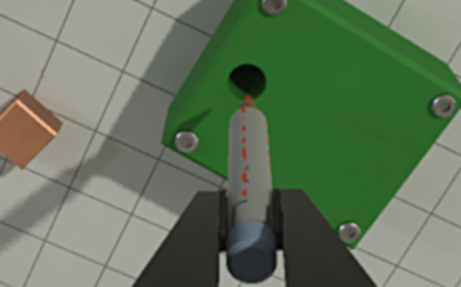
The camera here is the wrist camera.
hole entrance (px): [247, 82]
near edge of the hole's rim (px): [246, 63]
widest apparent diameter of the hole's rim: 39 px
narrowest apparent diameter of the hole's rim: 37 px
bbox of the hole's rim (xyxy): [227, 63, 266, 100]
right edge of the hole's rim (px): [266, 81]
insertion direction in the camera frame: [0.02, -0.41, 0.91]
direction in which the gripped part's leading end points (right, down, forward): [0.02, -0.41, 0.91]
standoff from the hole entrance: 11.5 mm
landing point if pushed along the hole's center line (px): [247, 82]
